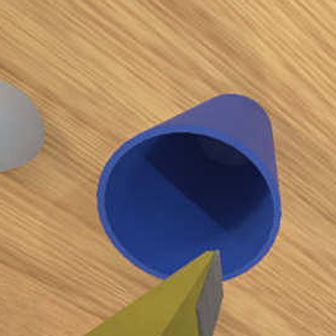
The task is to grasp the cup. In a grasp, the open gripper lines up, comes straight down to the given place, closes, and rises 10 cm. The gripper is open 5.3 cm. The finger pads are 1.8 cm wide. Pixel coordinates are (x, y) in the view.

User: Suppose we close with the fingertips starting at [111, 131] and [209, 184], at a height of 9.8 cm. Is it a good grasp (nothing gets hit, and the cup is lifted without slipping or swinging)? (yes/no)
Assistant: yes
